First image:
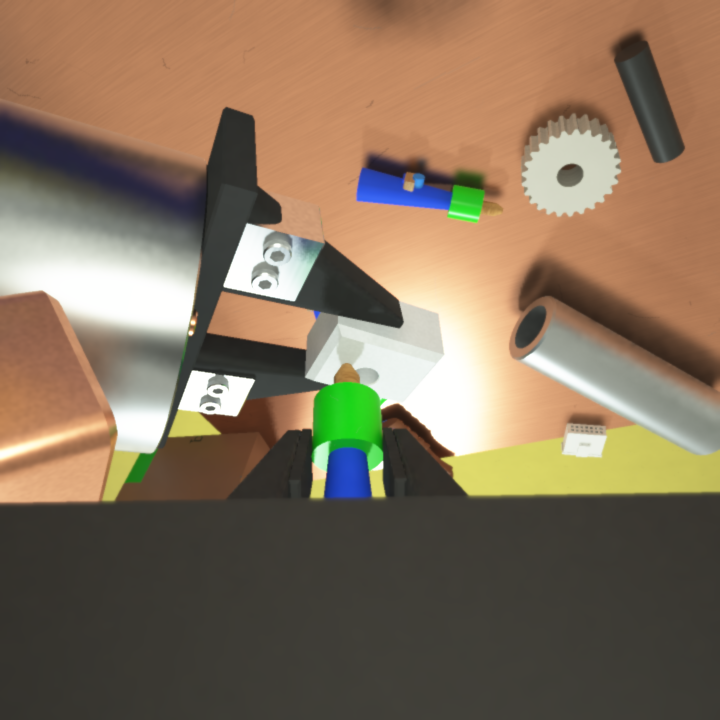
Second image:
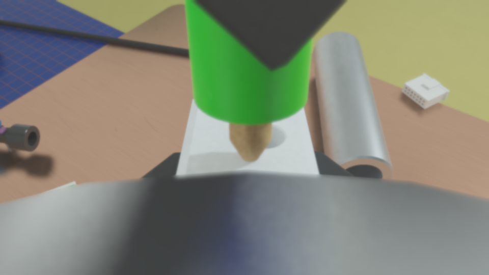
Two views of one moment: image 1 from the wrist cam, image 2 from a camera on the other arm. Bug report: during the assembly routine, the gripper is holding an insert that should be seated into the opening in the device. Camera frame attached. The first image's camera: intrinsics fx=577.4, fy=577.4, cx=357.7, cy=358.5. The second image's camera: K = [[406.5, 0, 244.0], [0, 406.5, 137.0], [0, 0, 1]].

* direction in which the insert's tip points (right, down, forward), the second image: [0.01, 0.82, 0.57]
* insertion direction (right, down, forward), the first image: [-0.02, -0.77, 0.64]
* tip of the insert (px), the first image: (346, 366)
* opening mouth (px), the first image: (364, 377)
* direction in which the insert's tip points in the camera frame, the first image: [-0.02, -0.77, 0.64]
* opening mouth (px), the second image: (263, 135)
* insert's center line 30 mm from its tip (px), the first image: (347, 477)
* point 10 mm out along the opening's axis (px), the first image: (366, 410)
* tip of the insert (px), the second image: (250, 156)
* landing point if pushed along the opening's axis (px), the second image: (250, 157)
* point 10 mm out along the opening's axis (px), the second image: (264, 80)
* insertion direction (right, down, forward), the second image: [0.01, 0.82, 0.57]
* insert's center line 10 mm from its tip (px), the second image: (250, 99)
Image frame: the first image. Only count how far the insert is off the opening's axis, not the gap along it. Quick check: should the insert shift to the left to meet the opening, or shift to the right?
It should shift to the right.
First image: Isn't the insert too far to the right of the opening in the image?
No
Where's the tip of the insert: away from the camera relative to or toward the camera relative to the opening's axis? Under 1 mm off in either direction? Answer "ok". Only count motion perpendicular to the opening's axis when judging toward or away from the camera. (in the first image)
toward
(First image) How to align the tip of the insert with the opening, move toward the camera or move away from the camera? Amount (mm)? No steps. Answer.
away, 4.5 mm
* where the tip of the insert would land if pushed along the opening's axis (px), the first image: (346, 366)
